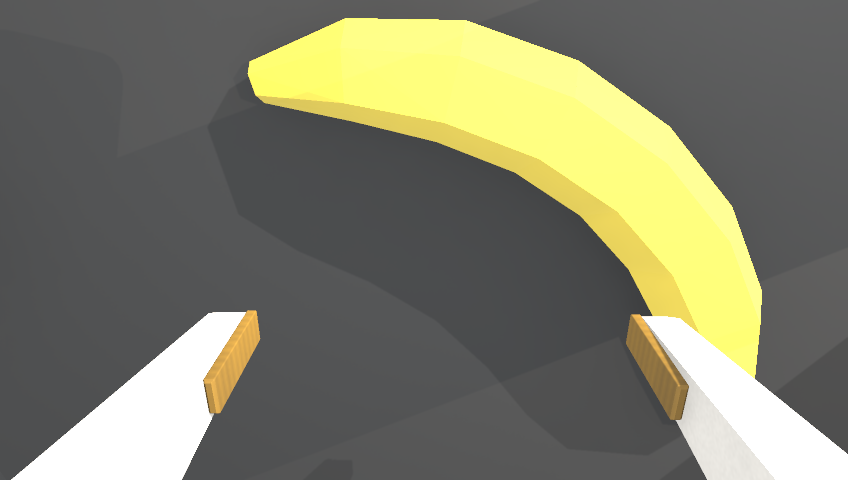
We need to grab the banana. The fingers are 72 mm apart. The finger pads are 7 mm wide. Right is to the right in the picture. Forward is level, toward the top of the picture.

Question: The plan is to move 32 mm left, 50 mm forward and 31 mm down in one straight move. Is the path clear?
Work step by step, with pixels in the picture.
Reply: Path of the gripper's tip: [442, 326] to [292, 47]
Height above the table: 42 mm to 12 mm
After 42 mm, a finger hits the banana at [539, 158].
Answer: No

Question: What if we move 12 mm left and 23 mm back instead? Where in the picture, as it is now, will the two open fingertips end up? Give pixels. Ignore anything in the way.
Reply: [216, 416] and [555, 421]

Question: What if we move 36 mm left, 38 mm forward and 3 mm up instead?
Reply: [9, 135] and [445, 138]
